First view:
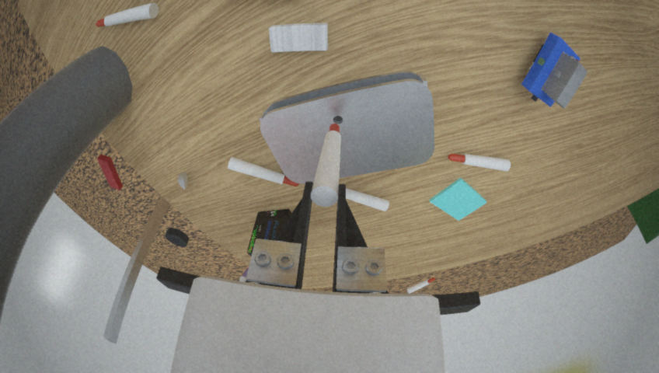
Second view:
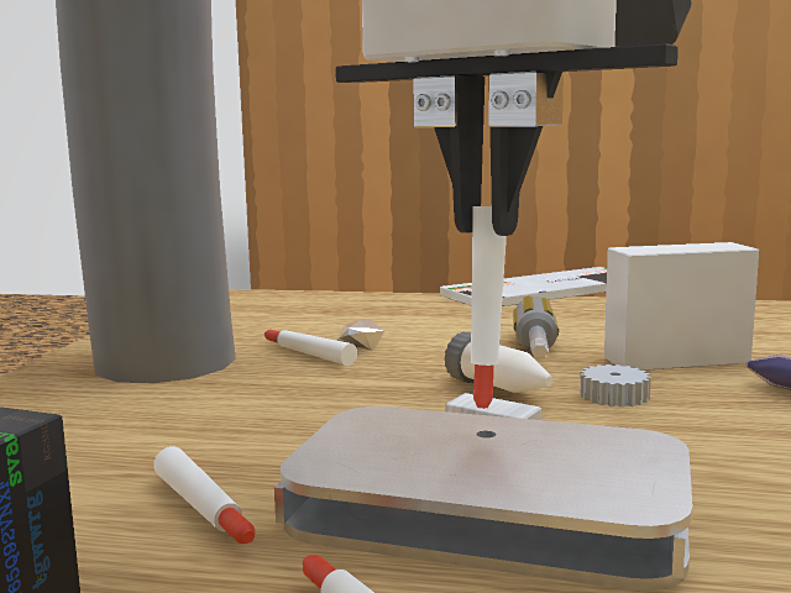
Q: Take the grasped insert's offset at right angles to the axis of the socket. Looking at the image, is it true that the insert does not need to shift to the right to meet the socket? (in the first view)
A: No

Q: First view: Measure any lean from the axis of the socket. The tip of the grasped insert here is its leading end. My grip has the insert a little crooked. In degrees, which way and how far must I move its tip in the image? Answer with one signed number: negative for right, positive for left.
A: 2°

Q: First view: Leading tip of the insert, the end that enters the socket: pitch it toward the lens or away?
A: Toward the lens

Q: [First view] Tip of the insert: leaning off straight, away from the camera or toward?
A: Away

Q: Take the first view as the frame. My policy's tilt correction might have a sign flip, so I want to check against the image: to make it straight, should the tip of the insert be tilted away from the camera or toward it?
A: The tip should be tilted toward the camera.
